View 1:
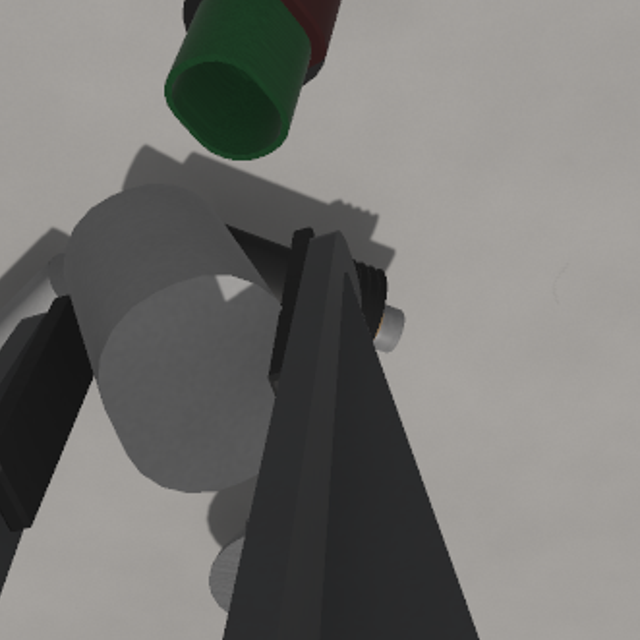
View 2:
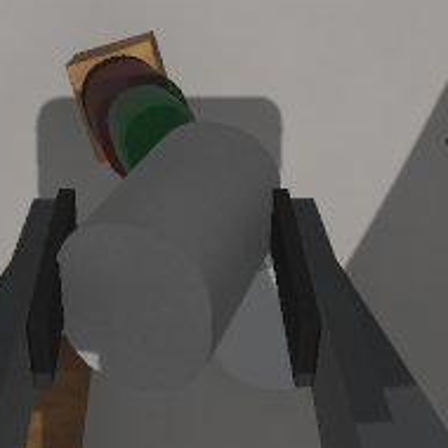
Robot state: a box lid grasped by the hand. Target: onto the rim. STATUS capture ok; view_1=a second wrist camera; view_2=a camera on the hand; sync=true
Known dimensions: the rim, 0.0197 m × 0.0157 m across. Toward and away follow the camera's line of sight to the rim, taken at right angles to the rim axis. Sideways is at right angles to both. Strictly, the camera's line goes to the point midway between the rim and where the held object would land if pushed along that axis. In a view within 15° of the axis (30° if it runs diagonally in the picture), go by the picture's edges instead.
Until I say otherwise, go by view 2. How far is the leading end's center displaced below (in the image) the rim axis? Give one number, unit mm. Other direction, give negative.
-0.2
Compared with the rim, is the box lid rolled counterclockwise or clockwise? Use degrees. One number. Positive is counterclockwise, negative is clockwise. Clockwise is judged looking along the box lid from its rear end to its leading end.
-18.3
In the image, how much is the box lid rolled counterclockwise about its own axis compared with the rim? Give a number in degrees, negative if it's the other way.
-18.3
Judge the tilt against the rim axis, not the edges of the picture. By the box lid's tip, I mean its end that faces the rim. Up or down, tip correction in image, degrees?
Down 12.3°
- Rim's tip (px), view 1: [226, 109]
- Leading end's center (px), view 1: [155, 275]
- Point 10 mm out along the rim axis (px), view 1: [211, 151]
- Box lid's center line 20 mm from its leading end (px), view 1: [186, 339]
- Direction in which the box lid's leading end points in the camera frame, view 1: [-0.38, -0.27, 0.89]
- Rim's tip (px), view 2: [163, 149]
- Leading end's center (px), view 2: [215, 195]
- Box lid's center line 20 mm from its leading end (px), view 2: [167, 262]
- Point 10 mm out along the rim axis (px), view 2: [173, 161]
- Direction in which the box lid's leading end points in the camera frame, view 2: [0.37, -0.34, 0.86]
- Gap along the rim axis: 34.7 mm
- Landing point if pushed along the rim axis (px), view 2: [172, 148]
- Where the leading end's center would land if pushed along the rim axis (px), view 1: [216, 112]
